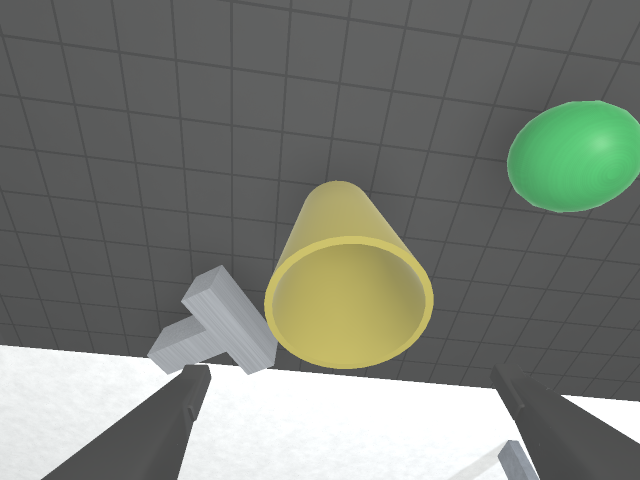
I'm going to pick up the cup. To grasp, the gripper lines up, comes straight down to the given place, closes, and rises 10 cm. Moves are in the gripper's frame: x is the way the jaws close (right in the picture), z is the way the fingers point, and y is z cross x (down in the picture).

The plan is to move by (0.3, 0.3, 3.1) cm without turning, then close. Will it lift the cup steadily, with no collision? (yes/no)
no

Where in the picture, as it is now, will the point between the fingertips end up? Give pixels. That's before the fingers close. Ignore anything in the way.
(351, 316)

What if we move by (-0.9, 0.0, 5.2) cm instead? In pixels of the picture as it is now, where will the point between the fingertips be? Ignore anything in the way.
(324, 283)

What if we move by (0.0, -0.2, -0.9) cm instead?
(353, 390)

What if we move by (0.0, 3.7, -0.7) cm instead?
(348, 452)

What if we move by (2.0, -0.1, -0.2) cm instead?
(409, 375)
